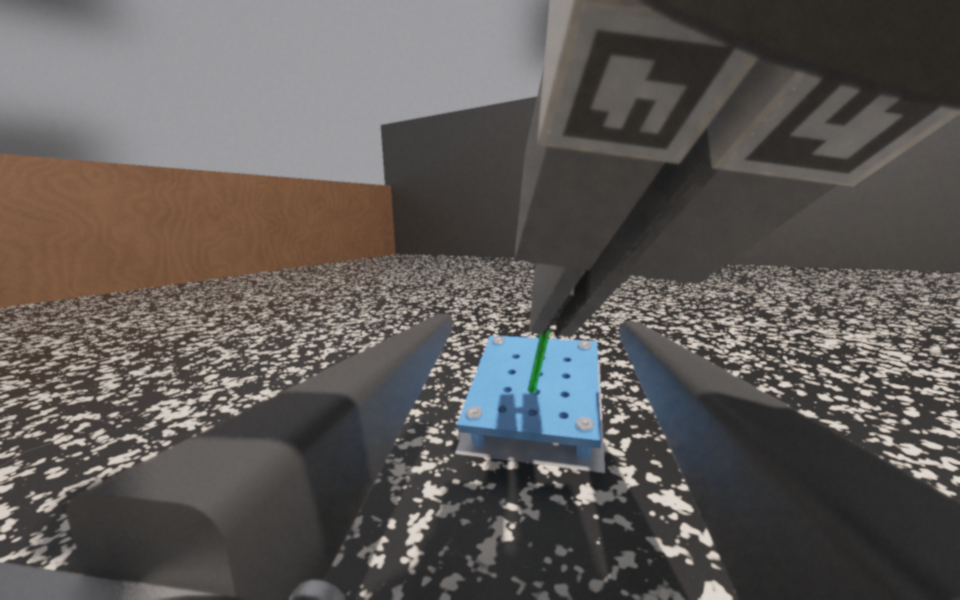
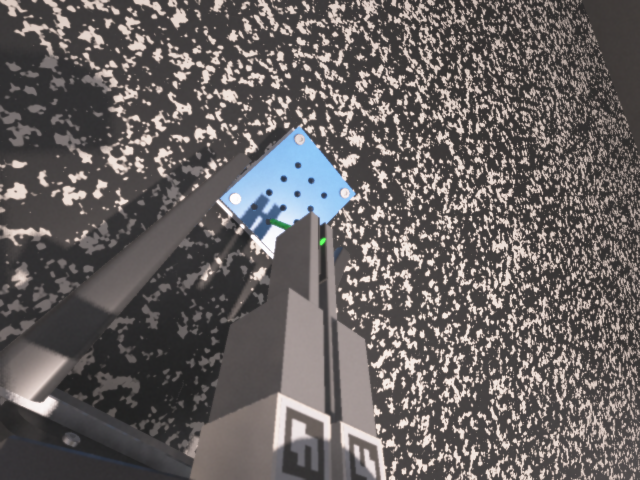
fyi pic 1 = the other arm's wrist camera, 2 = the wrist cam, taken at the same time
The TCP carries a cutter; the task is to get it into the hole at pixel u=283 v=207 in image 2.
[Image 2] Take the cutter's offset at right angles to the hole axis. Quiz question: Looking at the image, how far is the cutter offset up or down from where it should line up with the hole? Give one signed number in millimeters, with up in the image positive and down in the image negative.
-7.6 mm
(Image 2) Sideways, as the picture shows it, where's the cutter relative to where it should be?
Too far left
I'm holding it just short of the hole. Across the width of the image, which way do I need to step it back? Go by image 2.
To the right.
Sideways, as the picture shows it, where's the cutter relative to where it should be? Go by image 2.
Too far left
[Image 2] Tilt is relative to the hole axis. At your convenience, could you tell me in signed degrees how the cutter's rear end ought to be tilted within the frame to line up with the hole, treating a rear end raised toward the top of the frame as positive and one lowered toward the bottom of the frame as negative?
+8°
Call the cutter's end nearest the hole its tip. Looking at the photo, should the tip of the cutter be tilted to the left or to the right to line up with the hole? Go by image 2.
To the right.
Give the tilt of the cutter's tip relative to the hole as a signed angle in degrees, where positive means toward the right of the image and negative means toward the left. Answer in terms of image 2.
-9°
